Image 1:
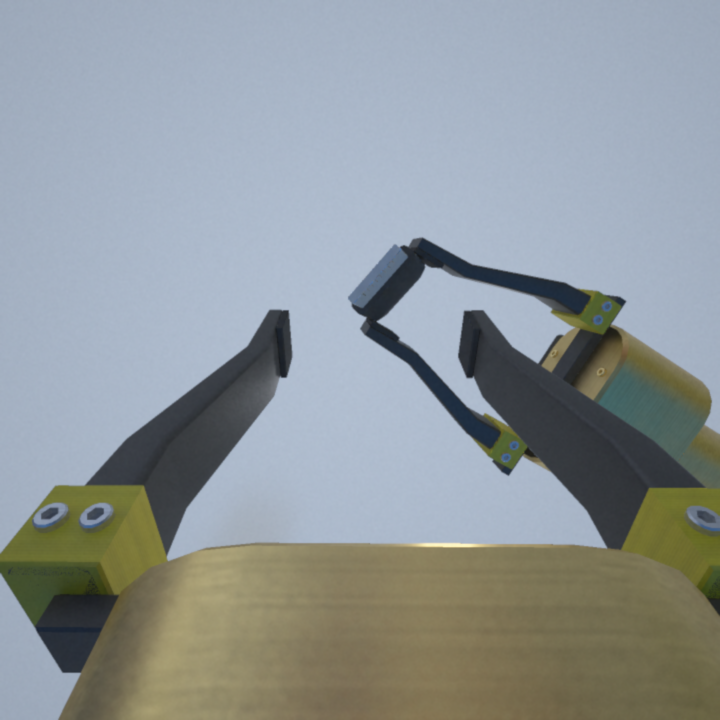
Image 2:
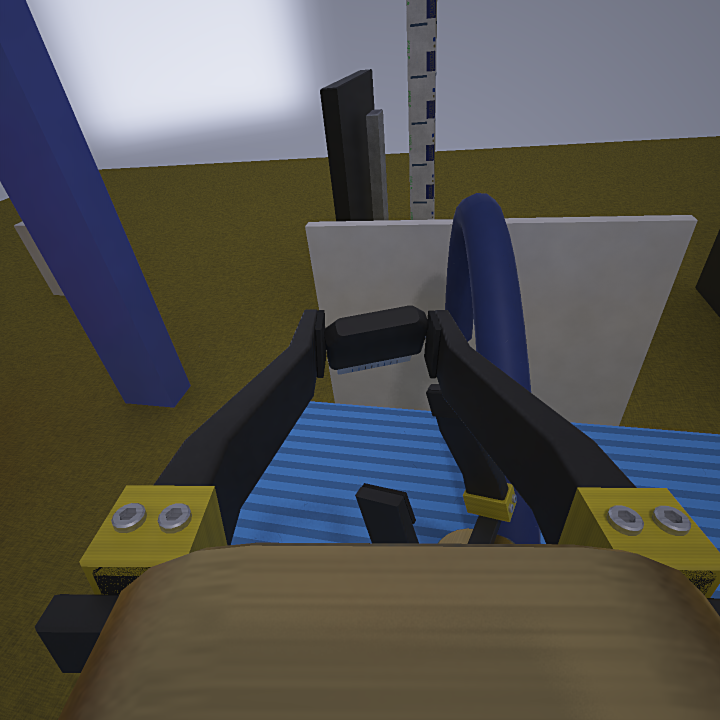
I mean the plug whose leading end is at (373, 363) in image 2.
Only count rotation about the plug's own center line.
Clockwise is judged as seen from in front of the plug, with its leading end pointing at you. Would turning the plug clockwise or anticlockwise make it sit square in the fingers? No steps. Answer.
Anticlockwise

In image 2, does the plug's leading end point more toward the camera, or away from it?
Away
